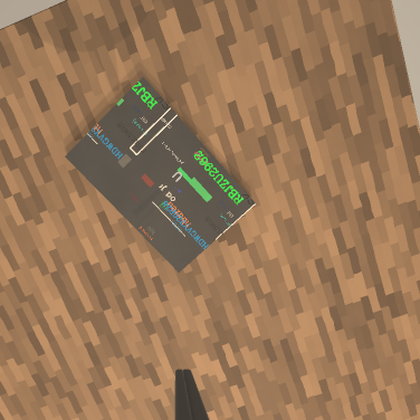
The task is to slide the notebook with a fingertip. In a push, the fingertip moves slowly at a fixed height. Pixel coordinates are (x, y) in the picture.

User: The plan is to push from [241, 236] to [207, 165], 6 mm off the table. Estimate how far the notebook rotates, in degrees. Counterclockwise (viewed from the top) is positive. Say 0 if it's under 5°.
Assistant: 23
